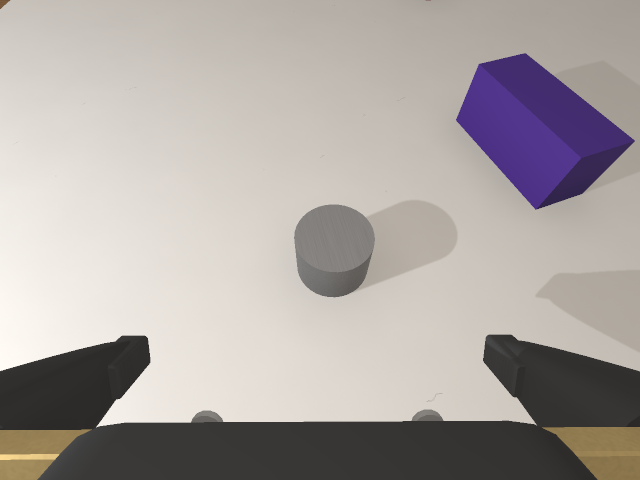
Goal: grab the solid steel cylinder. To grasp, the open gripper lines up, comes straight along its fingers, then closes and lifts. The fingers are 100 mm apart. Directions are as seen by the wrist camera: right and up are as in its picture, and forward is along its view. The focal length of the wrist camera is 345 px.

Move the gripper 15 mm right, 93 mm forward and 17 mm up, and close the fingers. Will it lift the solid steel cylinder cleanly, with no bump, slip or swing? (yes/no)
no

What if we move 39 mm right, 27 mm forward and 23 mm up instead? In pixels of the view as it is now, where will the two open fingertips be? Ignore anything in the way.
(287, 265) and (551, 265)

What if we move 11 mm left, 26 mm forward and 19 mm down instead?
(154, 378) and (420, 377)
